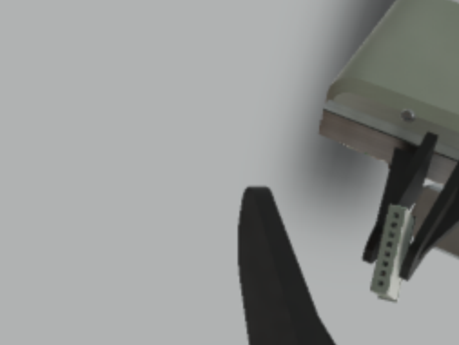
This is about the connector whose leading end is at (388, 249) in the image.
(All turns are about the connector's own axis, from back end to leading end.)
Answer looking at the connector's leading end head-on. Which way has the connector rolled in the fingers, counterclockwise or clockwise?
counterclockwise
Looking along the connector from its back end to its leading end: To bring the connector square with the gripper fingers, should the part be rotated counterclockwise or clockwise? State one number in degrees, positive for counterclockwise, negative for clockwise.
13
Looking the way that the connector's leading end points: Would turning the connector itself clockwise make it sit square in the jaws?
no
